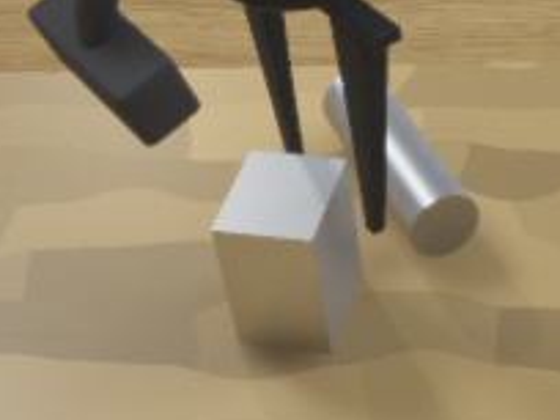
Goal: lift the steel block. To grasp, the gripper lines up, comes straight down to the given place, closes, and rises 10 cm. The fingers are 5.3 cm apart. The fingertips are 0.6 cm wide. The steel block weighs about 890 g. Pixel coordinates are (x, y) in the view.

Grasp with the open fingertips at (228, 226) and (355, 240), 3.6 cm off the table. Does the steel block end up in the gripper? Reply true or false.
true
